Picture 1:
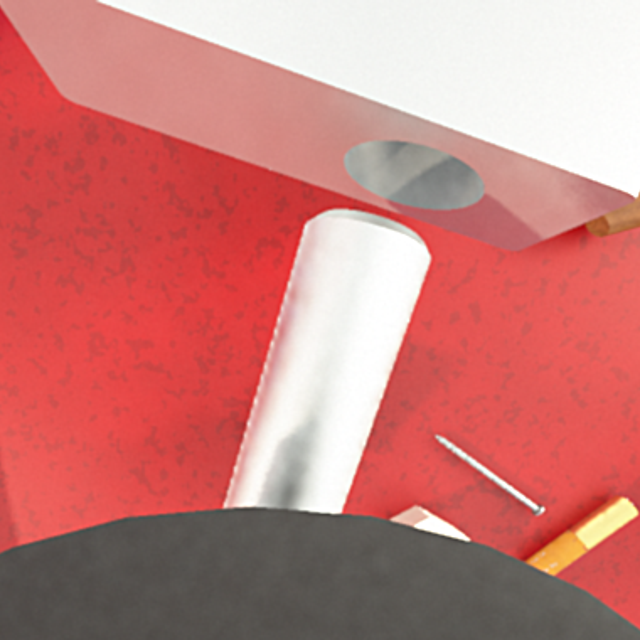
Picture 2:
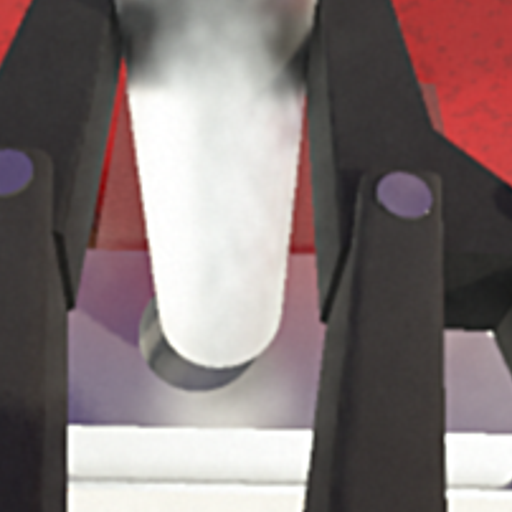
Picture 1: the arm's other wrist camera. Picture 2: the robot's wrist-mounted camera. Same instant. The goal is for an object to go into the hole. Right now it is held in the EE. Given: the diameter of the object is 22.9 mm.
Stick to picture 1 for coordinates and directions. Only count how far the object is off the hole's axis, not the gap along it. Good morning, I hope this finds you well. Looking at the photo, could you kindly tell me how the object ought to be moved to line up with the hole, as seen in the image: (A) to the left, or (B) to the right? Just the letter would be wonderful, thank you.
B

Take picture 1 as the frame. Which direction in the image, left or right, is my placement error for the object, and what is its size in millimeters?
Left, 4 mm

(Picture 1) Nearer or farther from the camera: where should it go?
farther
